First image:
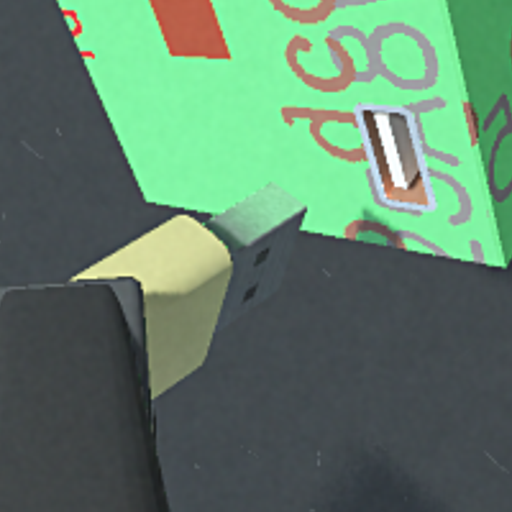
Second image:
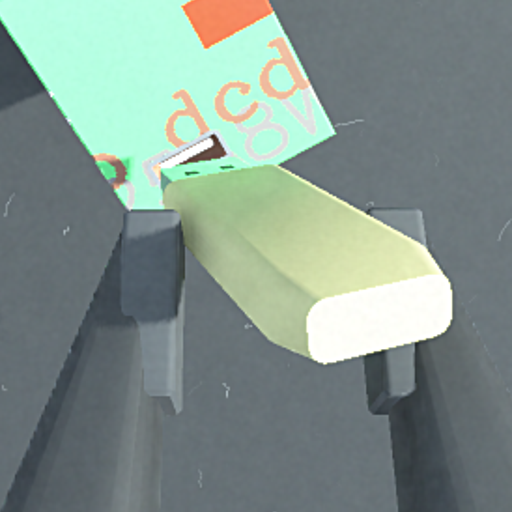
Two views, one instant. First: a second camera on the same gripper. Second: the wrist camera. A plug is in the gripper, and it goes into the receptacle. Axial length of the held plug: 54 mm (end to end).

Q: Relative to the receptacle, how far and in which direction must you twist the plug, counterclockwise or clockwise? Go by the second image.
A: Twist it 25.3° counterclockwise.
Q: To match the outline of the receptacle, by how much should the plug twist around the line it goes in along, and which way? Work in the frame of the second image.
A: Anticlockwise, 25.3°.
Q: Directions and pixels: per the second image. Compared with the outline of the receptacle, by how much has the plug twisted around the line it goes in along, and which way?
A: Clockwise, 25.3°.
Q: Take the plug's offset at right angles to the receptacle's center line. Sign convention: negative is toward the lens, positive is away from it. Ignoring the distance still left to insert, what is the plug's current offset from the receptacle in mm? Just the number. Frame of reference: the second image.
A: -5.0
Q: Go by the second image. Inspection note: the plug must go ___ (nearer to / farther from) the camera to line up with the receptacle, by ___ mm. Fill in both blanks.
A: Farther from, 5.0 mm
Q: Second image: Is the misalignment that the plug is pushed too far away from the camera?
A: No
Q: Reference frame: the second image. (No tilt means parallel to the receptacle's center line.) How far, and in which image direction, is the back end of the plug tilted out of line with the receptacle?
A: 12.7° to the right
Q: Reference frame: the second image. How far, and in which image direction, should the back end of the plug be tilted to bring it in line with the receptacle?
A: 12.7° to the left
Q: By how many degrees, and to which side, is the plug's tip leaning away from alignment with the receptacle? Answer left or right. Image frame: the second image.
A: 12.7 degrees, left
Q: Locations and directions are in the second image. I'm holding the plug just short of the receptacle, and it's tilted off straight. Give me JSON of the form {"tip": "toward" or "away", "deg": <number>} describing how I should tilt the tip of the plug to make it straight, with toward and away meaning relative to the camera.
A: {"tip": "toward", "deg": 11.1}
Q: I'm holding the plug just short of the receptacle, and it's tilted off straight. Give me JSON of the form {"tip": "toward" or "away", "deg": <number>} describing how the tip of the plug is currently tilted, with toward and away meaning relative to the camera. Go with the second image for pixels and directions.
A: {"tip": "away", "deg": 11.1}
